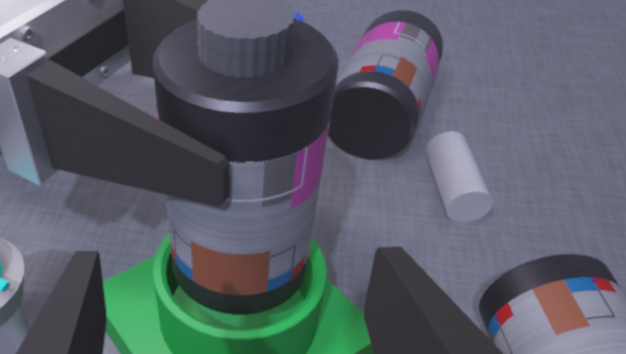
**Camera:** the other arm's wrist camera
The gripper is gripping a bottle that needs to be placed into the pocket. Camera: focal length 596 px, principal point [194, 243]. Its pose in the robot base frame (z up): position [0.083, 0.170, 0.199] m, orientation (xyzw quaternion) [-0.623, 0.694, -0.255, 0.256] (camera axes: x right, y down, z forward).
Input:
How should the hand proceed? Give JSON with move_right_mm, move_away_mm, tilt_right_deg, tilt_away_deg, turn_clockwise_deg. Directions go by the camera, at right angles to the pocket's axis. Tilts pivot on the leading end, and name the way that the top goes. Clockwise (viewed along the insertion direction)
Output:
{"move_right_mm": 0.0, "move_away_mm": 0.0, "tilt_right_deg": 0, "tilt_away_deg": 0, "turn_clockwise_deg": 0}

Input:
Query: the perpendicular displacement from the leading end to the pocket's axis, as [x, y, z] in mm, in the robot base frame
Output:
[0.0, 0.0, 0.0]

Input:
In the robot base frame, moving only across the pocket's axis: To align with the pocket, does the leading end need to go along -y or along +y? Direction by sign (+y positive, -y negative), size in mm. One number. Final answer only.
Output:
0.0

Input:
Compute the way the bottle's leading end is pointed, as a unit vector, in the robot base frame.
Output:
[0.00, 0.00, -1.00]

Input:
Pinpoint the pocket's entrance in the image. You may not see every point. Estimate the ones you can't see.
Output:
[239, 265]

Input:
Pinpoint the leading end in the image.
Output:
[239, 263]

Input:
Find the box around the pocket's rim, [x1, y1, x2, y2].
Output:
[166, 213, 313, 326]

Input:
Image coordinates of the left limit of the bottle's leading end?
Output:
[177, 261]

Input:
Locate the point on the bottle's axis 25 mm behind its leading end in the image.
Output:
[240, 222]

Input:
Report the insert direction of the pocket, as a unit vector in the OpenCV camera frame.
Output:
[0.04, 0.67, 0.74]

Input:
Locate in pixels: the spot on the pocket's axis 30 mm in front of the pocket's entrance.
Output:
[240, 216]

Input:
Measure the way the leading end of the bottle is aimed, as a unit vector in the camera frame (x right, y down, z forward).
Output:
[0.04, 0.67, 0.74]

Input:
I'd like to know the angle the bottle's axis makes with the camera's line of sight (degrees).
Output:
40

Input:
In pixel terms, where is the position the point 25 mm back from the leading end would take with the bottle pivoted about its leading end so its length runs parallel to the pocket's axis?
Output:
[240, 222]

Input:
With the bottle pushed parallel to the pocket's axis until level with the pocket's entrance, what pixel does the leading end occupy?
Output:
[239, 265]

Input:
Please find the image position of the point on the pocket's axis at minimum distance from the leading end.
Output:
[239, 263]
